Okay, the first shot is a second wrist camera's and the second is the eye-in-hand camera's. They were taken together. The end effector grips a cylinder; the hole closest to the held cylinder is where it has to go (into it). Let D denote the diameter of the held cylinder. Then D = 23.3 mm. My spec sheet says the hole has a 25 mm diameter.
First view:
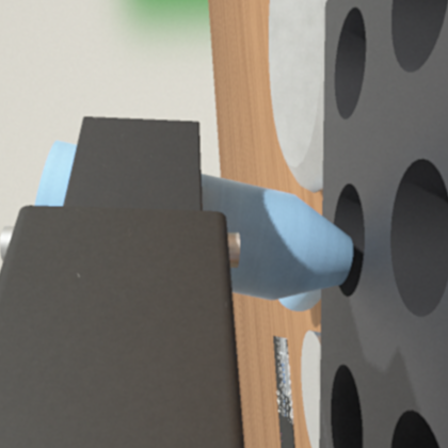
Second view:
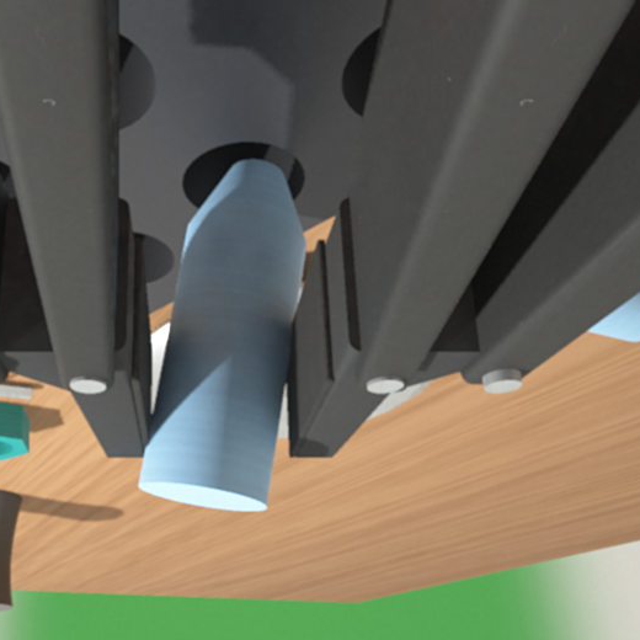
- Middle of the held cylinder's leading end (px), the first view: (342, 260)
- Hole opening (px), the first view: (347, 239)
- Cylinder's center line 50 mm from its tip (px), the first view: (116, 211)
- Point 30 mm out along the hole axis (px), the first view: (211, 235)
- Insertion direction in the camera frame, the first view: [1.00, 0.03, 0.07]
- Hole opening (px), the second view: (243, 183)
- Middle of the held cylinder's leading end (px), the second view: (257, 176)
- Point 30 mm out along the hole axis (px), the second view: (246, 316)
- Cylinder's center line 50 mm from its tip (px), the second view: (216, 417)
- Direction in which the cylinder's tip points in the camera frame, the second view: [0.17, -0.96, 0.21]
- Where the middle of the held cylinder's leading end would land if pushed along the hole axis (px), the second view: (257, 171)
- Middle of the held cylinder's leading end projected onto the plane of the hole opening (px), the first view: (348, 260)

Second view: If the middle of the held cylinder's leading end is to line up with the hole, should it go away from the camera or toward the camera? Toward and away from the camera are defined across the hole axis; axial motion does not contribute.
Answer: Away

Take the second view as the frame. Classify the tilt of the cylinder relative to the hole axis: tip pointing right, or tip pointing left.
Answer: Right

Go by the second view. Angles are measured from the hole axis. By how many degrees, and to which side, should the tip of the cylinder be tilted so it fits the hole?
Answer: 10° to the left

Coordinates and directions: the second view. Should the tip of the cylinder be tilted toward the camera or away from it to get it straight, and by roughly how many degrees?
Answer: Away from the camera, 4°

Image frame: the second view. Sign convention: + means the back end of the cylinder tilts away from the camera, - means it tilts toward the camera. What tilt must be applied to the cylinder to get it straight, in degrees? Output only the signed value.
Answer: -4

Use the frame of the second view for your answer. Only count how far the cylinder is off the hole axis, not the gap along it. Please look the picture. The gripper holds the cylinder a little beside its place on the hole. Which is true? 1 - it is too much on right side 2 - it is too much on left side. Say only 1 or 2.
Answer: 1

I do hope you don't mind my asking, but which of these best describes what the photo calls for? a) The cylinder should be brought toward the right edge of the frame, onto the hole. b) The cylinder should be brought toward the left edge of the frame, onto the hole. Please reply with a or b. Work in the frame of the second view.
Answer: b
